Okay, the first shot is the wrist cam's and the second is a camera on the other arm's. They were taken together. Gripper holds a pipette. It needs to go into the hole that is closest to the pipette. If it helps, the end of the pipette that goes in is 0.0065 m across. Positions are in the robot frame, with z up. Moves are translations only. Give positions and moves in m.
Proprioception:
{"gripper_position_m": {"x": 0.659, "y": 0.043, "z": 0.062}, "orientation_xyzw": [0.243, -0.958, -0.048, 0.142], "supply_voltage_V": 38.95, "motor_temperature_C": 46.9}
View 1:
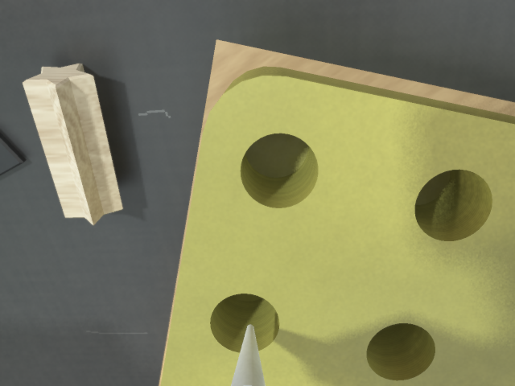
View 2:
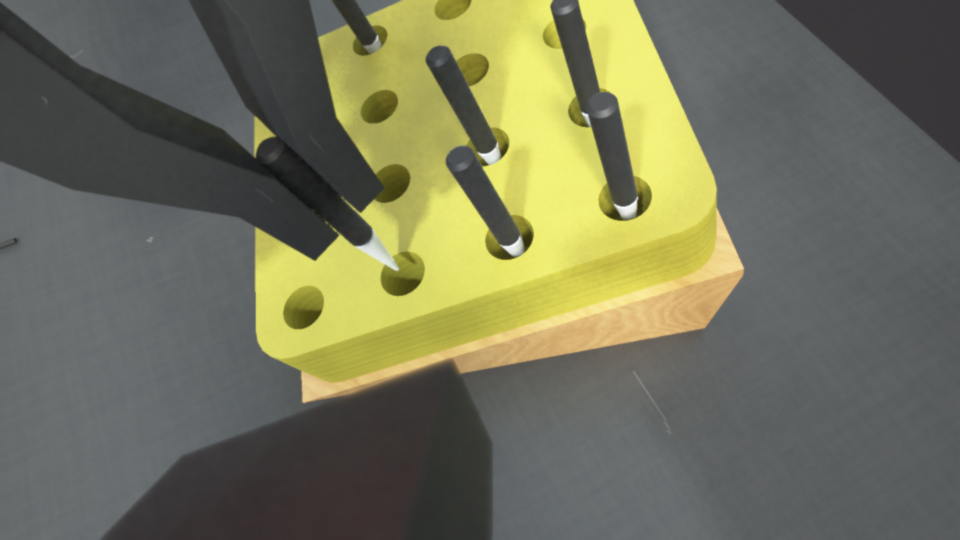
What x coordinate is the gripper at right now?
0.659 m
